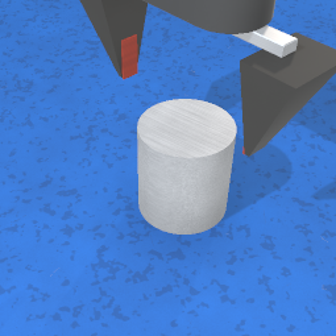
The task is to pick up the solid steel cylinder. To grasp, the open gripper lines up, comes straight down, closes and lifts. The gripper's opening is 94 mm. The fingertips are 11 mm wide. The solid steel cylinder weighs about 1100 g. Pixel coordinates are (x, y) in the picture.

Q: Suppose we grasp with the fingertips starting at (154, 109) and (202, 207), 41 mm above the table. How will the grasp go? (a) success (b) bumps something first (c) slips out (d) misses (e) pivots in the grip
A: a
